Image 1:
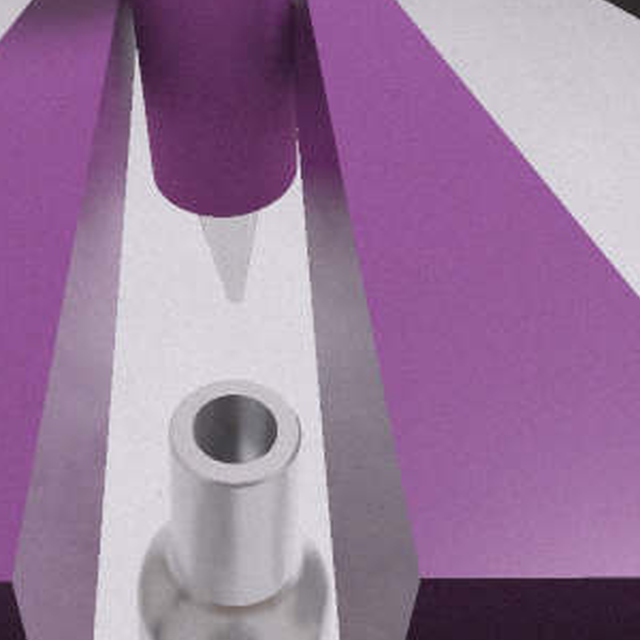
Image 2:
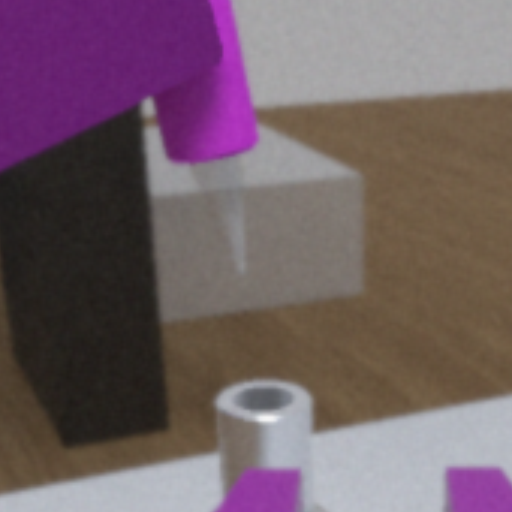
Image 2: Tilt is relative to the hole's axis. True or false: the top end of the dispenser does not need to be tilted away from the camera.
True

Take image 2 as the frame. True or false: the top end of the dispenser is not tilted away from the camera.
False

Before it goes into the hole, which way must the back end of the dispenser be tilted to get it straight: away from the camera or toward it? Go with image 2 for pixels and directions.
The back end must be tilted 3° toward the camera.

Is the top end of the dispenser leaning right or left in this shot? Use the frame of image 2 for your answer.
Left.

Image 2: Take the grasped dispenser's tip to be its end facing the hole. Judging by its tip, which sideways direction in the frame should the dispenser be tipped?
Left

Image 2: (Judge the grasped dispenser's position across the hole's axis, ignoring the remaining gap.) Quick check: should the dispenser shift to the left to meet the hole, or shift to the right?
It should shift to the right.

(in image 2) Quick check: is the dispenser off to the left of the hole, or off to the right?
It's off to the left.

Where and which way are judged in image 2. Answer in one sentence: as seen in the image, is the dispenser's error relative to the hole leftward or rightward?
Its error is leftward.
